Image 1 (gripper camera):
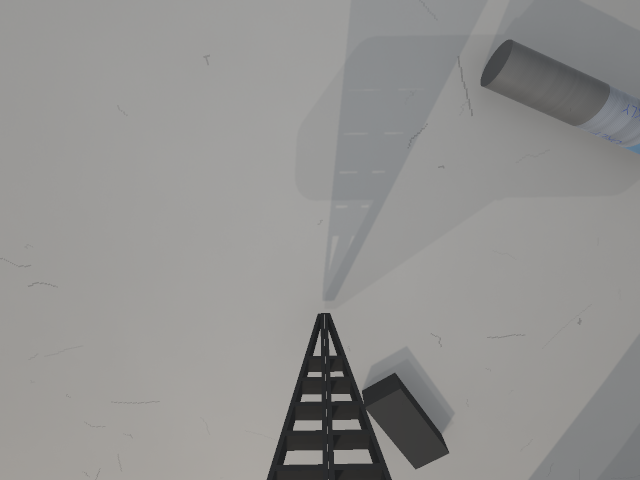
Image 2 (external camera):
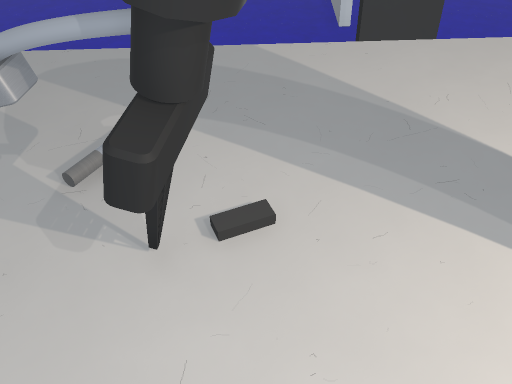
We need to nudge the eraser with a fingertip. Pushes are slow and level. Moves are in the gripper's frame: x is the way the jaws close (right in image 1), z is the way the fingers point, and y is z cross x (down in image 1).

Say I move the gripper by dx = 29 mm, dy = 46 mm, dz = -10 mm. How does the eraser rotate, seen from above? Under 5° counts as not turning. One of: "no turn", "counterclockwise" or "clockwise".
no turn
